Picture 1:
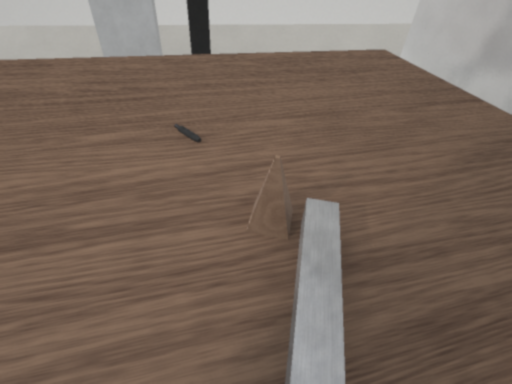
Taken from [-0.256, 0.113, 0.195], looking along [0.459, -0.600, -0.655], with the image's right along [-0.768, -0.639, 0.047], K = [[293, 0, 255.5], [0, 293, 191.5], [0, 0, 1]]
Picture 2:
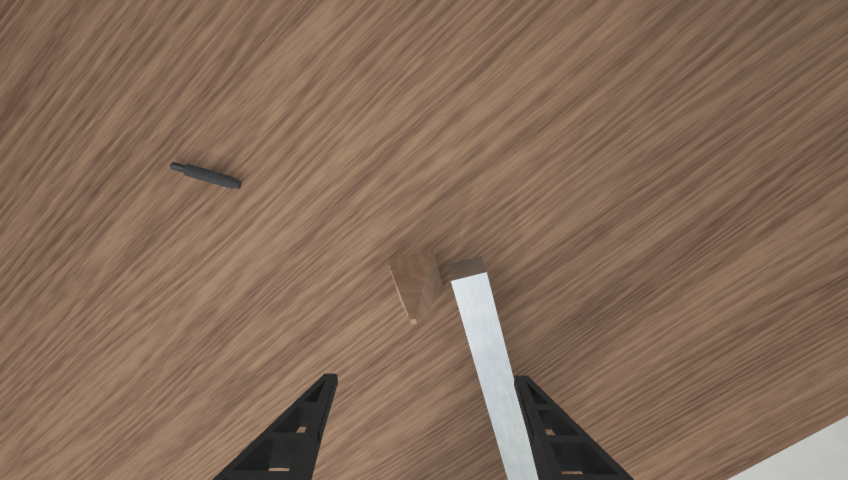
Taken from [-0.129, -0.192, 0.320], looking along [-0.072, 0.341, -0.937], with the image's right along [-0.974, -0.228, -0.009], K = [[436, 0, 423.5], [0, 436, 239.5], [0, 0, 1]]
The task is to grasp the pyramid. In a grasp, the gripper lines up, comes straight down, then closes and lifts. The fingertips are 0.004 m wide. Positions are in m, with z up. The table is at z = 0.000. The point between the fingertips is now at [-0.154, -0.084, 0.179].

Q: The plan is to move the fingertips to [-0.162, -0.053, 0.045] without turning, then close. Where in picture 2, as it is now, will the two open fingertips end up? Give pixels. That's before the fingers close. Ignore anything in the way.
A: [379, 293] and [477, 294]

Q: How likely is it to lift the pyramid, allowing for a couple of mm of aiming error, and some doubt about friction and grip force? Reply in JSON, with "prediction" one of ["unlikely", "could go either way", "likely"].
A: {"prediction": "could go either way"}
